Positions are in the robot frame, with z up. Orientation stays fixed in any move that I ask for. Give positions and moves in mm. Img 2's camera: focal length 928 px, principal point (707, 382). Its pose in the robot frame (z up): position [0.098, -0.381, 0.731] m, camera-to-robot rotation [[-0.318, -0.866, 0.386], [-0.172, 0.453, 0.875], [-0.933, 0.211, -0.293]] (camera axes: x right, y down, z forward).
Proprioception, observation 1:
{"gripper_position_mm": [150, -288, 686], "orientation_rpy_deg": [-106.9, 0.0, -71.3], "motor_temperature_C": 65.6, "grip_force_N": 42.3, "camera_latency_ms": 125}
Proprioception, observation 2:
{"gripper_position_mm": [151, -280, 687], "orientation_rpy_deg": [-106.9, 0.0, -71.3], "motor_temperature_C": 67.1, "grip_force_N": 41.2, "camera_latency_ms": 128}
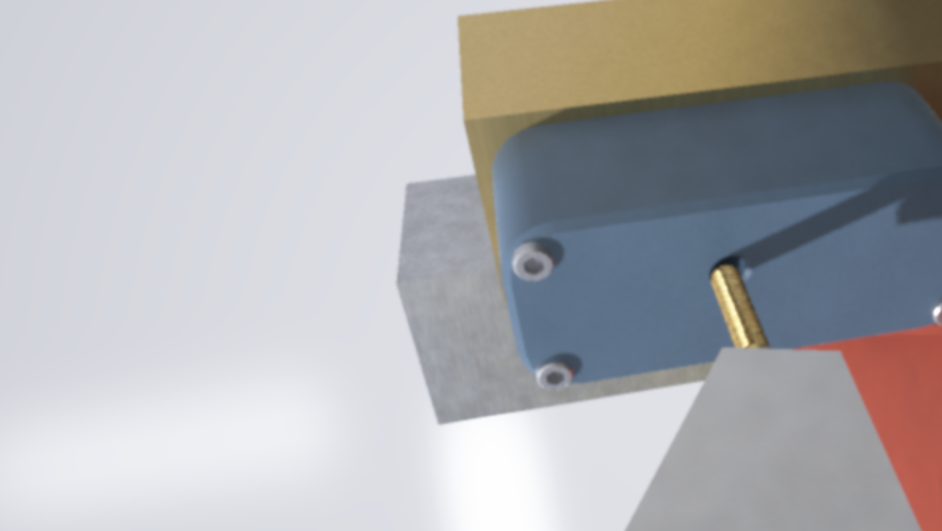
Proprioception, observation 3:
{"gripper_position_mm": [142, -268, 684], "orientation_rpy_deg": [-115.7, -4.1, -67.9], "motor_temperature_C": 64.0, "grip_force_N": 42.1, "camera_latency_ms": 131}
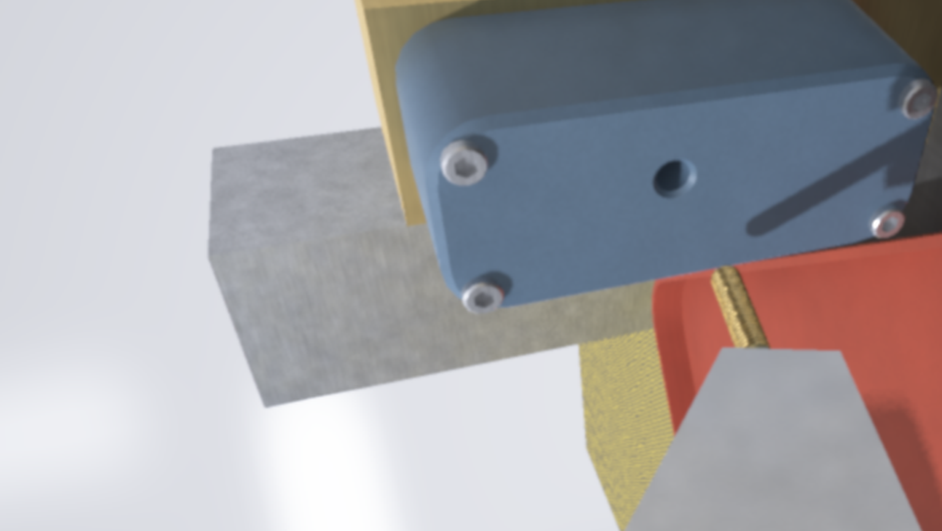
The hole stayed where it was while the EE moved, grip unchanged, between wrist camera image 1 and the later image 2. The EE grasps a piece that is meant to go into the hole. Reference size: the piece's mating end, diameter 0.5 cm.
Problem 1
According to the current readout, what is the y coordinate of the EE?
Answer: -268
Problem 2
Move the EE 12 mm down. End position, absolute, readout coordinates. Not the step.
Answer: [142, -268, 672]
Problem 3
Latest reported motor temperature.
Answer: 64.0 C
